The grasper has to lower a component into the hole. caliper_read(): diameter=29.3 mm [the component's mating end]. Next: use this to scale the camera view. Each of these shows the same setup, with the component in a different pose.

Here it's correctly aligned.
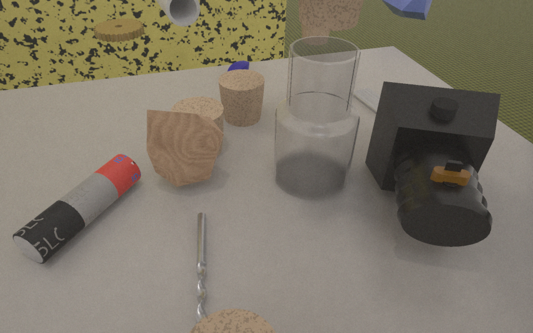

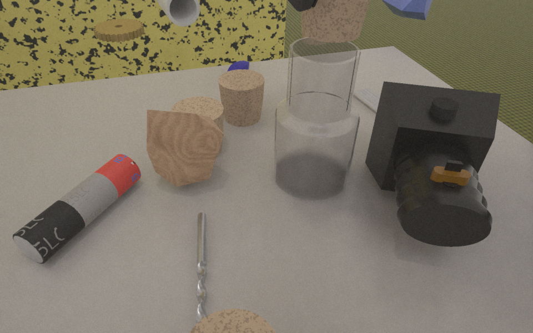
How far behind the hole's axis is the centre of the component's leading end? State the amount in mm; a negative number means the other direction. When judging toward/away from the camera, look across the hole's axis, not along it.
-1.8

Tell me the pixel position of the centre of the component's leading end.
[330, 31]

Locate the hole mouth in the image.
[324, 48]

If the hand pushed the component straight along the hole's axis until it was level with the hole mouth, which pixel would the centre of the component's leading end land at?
[328, 50]

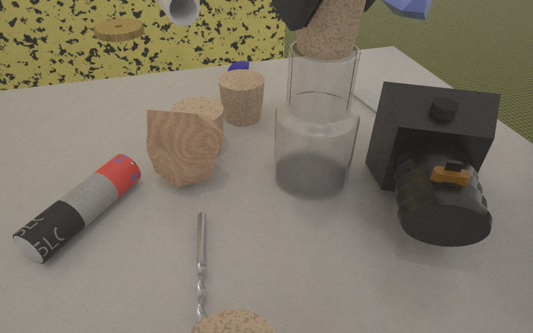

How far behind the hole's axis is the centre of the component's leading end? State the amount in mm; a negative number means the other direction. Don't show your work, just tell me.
0.0

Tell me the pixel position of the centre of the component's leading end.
[324, 48]

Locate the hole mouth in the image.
[324, 48]

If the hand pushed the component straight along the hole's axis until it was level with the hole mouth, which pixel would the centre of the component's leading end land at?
[324, 48]

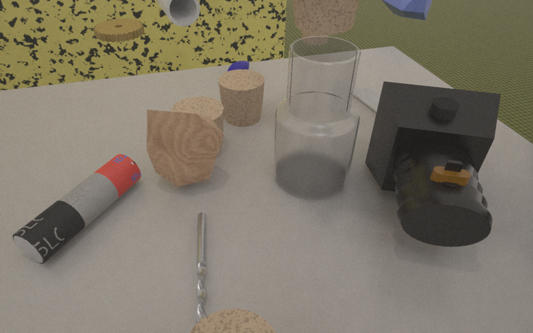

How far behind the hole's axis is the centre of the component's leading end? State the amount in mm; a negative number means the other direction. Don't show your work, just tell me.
-1.6

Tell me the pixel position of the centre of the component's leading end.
[324, 23]

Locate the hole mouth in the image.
[324, 48]

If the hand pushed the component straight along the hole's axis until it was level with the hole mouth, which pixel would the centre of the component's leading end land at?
[321, 49]

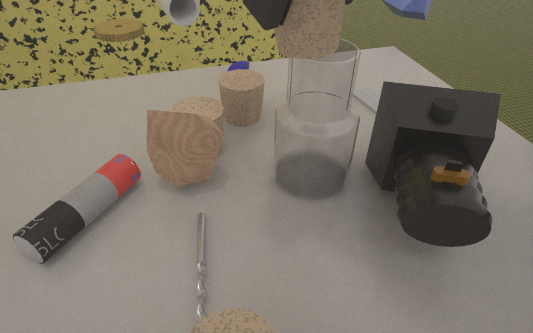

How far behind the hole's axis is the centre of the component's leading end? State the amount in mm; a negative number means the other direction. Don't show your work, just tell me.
-15.5

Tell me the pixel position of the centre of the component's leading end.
[307, 47]

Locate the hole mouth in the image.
[324, 48]

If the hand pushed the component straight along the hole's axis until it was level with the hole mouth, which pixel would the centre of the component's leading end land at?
[306, 61]

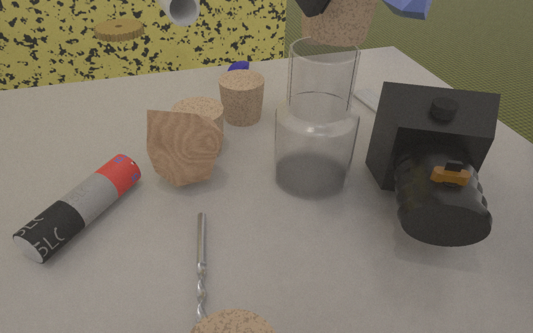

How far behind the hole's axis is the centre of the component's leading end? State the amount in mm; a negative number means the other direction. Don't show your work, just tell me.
5.1

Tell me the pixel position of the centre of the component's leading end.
[337, 36]

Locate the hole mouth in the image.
[324, 48]

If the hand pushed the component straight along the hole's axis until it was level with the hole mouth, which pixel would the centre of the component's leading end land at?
[335, 45]

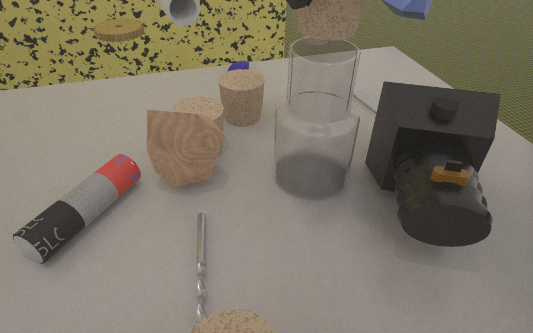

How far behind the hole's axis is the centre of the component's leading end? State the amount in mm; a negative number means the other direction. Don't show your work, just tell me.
0.2

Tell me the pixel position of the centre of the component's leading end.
[326, 29]

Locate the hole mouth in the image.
[324, 48]

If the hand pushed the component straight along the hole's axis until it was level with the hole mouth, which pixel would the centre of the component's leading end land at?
[324, 48]

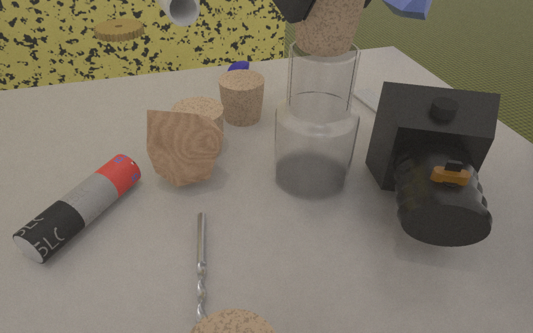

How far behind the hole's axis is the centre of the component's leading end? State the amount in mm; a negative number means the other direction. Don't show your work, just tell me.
2.1

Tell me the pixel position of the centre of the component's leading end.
[323, 42]

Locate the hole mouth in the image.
[324, 48]

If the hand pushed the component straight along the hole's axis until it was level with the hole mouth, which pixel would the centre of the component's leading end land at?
[322, 46]
